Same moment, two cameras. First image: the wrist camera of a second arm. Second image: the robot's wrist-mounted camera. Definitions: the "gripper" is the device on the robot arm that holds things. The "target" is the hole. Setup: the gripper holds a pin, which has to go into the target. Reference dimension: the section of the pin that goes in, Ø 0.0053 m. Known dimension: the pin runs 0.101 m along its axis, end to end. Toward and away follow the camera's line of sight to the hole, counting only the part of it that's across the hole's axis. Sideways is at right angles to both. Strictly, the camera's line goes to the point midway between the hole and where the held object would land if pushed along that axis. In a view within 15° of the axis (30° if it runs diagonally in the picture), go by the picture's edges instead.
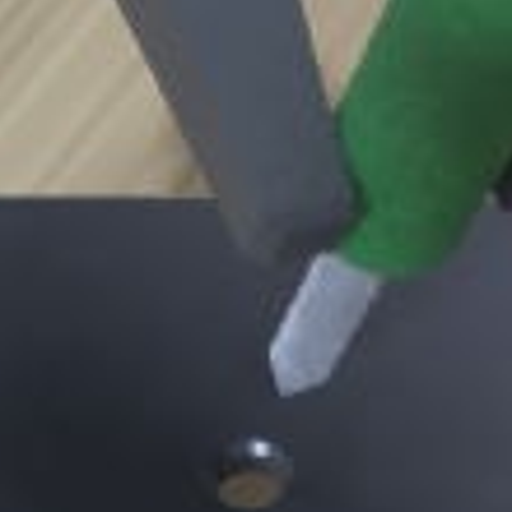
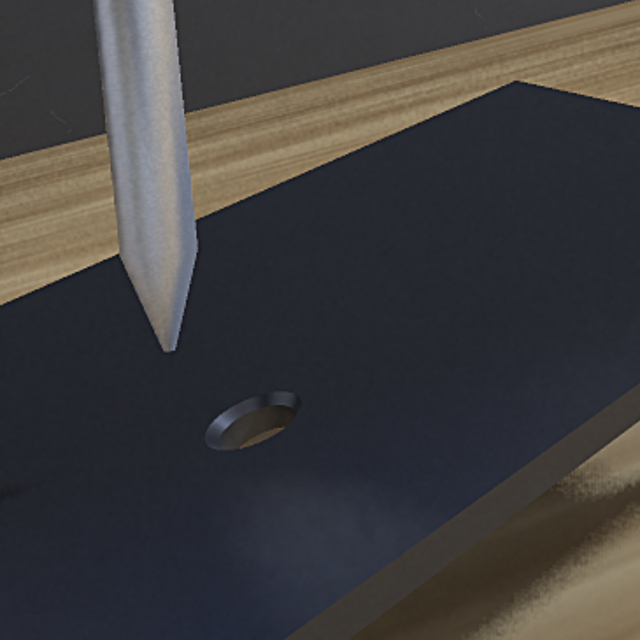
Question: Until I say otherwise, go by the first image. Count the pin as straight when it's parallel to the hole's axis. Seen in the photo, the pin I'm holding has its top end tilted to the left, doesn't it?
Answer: No

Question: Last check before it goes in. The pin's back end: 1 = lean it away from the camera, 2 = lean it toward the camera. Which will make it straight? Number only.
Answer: 1

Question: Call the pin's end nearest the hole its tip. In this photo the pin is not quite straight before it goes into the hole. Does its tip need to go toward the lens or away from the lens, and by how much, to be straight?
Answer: Toward the lens, 21°

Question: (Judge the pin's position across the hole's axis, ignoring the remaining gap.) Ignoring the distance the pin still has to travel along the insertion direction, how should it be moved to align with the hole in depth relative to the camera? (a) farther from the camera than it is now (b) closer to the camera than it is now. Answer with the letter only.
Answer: b

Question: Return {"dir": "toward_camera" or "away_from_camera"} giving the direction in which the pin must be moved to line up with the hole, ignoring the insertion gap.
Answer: {"dir": "toward_camera"}

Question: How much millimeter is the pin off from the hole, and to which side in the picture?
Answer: 2.9 mm to the right
